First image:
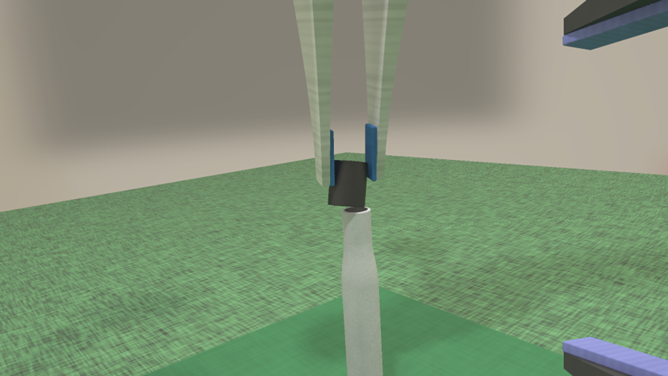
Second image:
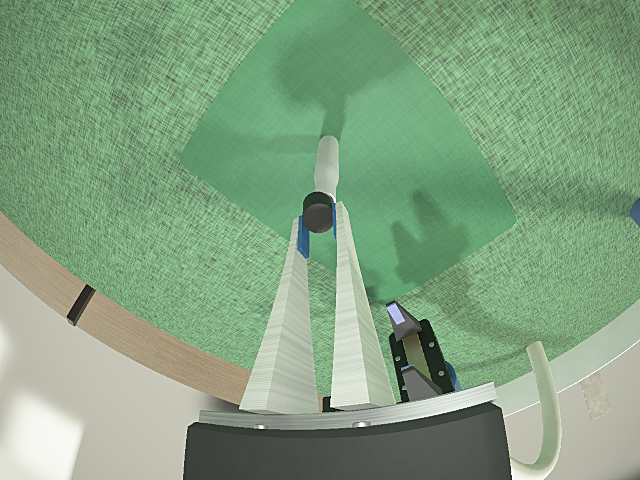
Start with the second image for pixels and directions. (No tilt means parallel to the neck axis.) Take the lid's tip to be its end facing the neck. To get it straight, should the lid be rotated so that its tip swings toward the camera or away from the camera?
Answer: Toward the camera

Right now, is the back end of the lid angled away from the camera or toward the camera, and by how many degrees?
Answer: Toward the camera, 13 degrees

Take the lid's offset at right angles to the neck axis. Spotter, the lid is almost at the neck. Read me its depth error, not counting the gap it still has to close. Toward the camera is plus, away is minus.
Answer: -1.3 mm

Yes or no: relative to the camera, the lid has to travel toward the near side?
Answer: Yes

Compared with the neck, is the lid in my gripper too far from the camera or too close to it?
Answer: It's too far from the camera.

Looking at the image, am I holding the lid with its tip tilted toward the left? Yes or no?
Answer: Yes

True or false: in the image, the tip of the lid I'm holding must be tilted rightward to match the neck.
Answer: True

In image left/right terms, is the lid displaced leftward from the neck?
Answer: Yes

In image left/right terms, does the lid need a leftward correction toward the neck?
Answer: No

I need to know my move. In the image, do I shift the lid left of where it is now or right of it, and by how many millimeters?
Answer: Right of it, 4.0 mm
